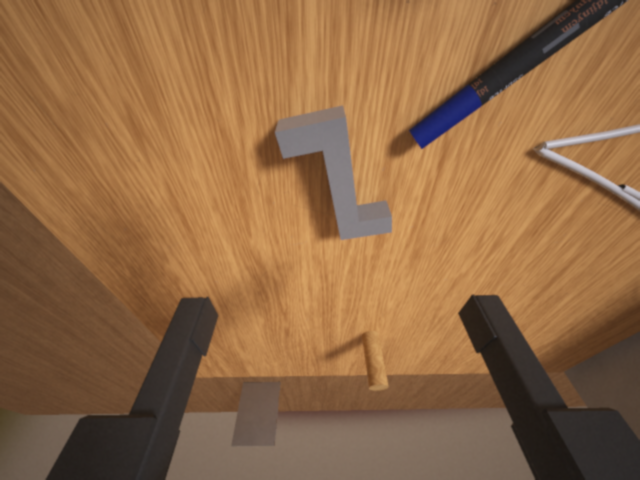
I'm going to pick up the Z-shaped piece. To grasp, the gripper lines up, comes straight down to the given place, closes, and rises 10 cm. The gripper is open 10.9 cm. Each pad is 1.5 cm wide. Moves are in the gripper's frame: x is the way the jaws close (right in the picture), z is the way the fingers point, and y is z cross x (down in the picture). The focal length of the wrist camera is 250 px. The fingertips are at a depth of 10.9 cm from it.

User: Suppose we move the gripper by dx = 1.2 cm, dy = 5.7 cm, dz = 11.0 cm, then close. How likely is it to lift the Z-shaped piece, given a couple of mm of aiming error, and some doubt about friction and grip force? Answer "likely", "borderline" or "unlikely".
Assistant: borderline

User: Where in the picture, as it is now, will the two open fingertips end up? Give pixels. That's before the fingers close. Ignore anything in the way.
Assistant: (280, 232) and (400, 232)

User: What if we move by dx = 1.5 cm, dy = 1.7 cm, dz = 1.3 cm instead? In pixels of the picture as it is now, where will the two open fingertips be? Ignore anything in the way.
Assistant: (260, 301) and (470, 299)

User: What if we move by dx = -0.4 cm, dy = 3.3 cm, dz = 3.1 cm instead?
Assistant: (238, 291) and (415, 289)

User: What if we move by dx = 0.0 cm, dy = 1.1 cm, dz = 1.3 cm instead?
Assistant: (228, 295) and (444, 293)

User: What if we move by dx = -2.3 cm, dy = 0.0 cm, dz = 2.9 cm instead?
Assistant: (185, 256) and (396, 255)

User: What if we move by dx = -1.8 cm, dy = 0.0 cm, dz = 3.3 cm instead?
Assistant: (199, 250) and (404, 249)

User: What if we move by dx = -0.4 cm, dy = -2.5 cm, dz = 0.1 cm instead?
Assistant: (184, 266) and (479, 264)

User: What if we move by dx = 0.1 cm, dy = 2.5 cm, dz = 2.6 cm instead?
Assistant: (241, 290) and (428, 288)

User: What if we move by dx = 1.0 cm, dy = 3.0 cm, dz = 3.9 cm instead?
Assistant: (261, 276) and (433, 275)
